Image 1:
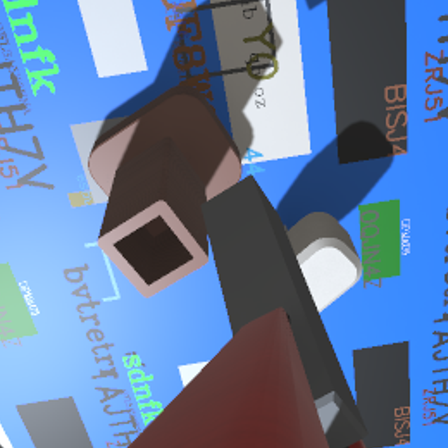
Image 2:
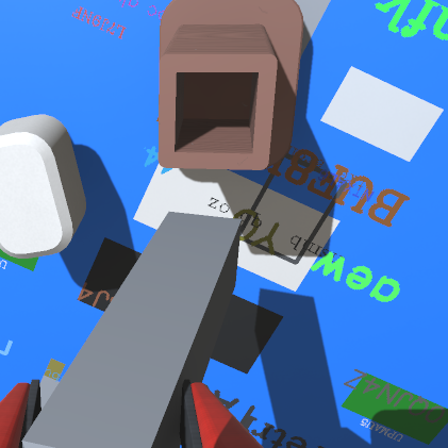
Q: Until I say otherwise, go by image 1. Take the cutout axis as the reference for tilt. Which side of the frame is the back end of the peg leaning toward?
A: Right

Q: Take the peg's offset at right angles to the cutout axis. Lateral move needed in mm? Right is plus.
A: -26 mm

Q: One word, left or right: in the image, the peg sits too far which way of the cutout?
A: right

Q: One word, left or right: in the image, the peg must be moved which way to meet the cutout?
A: left

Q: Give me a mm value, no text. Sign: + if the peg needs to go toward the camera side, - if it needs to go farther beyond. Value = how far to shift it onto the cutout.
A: -17

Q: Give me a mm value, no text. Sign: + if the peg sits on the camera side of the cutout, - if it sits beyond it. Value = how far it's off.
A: 17

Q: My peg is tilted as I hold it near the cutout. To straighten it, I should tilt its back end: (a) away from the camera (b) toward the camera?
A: b

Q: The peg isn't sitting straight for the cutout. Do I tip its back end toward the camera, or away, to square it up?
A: Toward

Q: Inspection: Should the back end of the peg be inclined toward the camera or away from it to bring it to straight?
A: The back end should be inclined 6.4° toward the camera.
